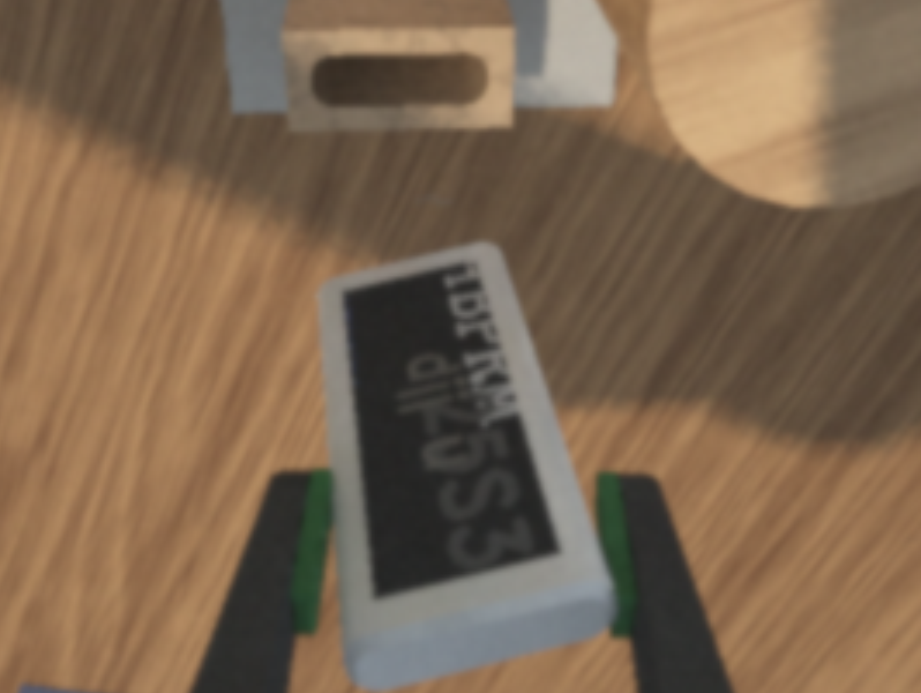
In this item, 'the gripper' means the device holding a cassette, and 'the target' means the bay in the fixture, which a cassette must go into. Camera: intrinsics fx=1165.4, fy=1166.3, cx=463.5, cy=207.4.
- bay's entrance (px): (400, 80)
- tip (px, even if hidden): (410, 279)
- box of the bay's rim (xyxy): [310, 52, 488, 107]
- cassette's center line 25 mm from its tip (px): (432, 386)
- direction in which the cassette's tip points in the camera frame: [-0.15, -0.49, 0.86]
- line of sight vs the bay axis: 23°
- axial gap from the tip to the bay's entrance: 30 mm
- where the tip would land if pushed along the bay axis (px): (406, 180)
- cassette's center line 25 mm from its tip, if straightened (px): (415, 387)
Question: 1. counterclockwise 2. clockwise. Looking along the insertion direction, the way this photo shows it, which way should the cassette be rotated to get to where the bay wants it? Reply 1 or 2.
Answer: 2
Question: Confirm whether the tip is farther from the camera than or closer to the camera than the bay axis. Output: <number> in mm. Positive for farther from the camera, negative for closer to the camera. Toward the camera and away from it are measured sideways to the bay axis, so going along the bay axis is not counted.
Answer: 18
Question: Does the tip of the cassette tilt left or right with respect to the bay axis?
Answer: left
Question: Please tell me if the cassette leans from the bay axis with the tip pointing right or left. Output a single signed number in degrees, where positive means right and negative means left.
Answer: -5
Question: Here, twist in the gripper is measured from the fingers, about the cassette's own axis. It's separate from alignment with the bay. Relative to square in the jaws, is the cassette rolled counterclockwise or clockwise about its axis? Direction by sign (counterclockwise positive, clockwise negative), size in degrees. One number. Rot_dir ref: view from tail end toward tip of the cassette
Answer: 11
